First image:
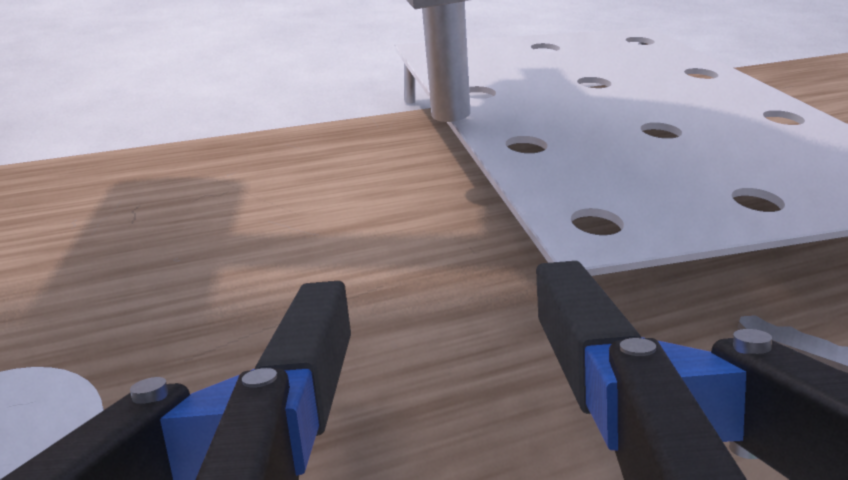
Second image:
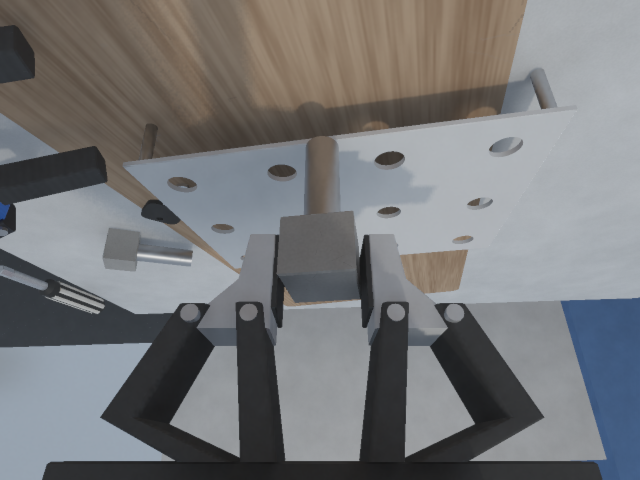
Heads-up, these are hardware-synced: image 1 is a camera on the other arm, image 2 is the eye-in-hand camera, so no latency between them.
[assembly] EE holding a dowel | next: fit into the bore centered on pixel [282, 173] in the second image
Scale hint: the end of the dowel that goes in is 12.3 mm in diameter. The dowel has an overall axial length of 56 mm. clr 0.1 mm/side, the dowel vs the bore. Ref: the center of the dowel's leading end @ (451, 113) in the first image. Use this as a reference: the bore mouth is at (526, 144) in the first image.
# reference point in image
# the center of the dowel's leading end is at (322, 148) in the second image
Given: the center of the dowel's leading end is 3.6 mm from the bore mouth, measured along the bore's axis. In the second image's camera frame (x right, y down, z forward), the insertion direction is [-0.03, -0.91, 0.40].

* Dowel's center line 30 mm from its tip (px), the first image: (444, 16)
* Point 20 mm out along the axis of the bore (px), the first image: (533, 78)
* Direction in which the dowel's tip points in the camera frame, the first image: [0.09, 0.81, 0.58]
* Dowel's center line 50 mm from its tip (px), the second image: (322, 270)
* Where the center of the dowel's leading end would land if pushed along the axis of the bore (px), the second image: (321, 140)
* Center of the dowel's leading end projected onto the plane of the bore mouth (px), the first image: (450, 124)
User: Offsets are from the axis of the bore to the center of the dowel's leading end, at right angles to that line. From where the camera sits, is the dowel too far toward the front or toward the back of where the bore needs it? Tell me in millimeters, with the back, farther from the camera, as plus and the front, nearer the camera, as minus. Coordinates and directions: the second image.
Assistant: -21.3 mm
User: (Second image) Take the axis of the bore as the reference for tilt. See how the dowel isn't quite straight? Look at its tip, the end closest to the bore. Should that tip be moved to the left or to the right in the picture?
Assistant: Left
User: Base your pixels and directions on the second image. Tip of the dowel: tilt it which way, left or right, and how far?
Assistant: 1.9° to the left
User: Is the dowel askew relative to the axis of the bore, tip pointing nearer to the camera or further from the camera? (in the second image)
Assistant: Further
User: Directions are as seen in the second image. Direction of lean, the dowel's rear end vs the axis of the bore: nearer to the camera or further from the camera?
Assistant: Nearer
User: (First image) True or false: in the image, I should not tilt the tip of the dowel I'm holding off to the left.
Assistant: False
